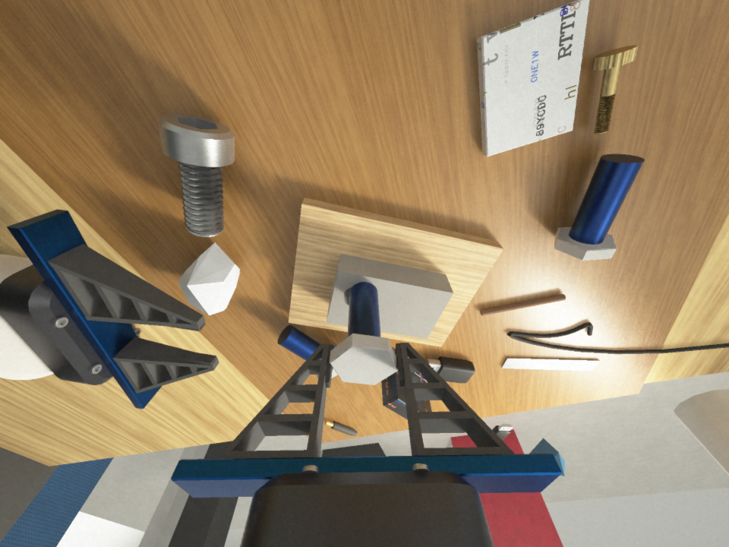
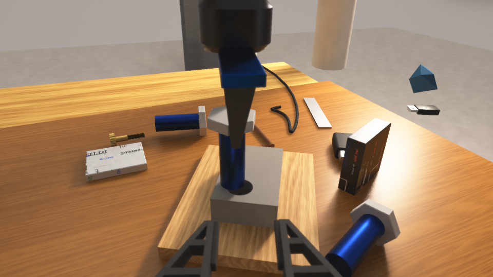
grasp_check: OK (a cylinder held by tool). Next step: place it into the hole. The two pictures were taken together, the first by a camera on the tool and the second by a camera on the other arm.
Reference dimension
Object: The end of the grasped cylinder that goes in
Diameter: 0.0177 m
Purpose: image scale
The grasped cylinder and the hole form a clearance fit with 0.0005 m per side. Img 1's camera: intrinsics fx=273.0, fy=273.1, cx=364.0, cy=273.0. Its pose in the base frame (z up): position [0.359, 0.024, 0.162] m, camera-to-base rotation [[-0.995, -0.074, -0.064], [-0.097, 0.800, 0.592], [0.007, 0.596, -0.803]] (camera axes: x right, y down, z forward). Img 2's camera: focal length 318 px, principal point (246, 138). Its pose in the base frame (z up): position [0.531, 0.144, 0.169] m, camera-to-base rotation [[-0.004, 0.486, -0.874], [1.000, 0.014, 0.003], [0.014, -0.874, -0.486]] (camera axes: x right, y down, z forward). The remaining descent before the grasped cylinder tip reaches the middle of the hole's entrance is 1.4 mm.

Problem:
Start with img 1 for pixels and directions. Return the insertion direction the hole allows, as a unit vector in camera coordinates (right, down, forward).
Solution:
[-0.01, -0.60, 0.80]
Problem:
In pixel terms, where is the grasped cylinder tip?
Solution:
(363, 292)
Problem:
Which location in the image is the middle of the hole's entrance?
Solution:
(357, 297)
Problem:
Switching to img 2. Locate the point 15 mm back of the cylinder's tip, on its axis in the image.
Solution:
(232, 164)
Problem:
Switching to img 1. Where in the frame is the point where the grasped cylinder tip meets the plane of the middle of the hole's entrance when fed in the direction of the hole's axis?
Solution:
(363, 291)
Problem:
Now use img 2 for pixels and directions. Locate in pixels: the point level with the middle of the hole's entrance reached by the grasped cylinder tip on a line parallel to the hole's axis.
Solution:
(232, 183)
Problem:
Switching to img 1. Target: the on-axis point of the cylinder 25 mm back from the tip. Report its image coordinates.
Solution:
(364, 322)
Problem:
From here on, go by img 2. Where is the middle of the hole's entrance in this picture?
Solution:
(239, 187)
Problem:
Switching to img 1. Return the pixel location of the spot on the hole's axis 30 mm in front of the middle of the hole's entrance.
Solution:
(356, 333)
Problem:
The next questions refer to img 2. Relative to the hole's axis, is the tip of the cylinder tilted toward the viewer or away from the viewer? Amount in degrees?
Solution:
0 degrees
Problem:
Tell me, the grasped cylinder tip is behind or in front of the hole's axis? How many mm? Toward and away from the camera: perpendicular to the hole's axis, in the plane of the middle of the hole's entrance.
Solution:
3.7 mm behind
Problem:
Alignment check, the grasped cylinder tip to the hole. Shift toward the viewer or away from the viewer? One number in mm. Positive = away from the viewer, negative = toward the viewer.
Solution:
-3.7
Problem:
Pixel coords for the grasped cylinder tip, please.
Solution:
(232, 182)
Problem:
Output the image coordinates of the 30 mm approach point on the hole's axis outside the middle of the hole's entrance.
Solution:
(239, 150)
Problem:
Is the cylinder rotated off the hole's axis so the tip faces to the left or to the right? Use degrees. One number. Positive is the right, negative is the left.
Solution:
0
